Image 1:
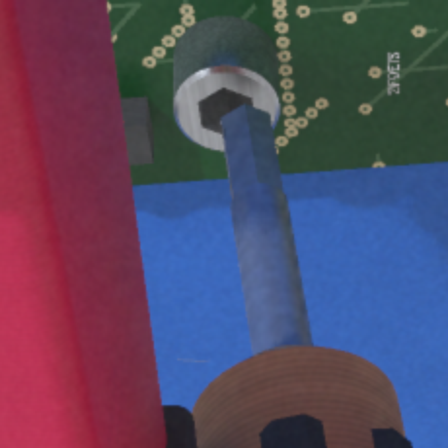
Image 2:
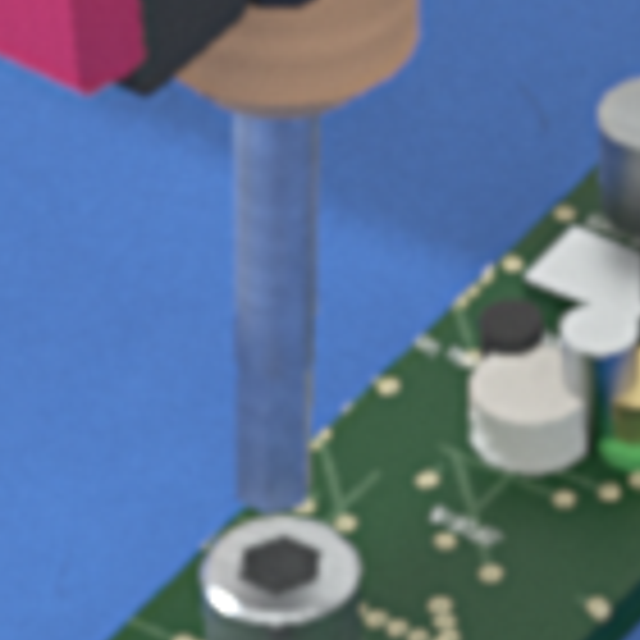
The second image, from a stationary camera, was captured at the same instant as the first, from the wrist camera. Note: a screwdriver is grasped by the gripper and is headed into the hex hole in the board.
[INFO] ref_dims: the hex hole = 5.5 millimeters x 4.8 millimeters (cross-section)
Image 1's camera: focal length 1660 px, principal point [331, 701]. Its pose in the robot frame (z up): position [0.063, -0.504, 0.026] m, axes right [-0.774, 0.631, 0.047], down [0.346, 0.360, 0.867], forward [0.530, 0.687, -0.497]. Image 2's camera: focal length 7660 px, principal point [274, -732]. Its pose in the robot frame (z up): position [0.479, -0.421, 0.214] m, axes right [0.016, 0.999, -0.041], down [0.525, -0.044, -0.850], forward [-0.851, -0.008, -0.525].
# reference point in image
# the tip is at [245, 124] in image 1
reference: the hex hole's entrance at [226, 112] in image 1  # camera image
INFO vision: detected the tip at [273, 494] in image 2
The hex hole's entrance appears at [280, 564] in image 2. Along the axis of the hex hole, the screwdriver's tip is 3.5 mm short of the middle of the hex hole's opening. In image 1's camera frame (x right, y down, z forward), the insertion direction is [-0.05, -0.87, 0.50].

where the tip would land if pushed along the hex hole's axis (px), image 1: [244, 96]
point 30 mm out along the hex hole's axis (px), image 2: [259, 169]
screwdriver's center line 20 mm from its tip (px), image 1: [273, 293]
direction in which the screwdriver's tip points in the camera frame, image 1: [-0.14, -0.86, 0.50]

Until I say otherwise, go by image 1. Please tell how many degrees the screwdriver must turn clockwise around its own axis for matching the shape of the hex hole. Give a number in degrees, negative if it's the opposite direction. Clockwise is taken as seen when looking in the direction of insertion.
-3
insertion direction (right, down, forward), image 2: [0.04, 0.85, 0.53]
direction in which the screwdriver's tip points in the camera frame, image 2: [-0.01, 0.89, 0.46]
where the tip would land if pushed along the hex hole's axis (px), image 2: [275, 538]

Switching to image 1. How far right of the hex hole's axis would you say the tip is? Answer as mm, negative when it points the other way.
1.6

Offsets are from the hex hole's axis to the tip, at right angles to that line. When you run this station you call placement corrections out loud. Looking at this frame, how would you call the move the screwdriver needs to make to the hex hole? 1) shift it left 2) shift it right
1

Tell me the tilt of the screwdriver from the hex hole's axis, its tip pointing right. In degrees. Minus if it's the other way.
-5

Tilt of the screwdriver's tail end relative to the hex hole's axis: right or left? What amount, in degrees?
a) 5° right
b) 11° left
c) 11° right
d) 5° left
a
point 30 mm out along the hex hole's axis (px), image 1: [232, 373]

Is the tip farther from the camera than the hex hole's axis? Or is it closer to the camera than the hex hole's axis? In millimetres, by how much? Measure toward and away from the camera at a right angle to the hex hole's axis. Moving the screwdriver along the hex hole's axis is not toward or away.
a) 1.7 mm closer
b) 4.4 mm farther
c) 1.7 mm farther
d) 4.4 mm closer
a

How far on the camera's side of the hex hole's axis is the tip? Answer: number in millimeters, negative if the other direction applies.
1.7

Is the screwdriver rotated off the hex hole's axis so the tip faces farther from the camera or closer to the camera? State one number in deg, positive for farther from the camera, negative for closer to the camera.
1
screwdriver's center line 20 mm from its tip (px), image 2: [276, 216]
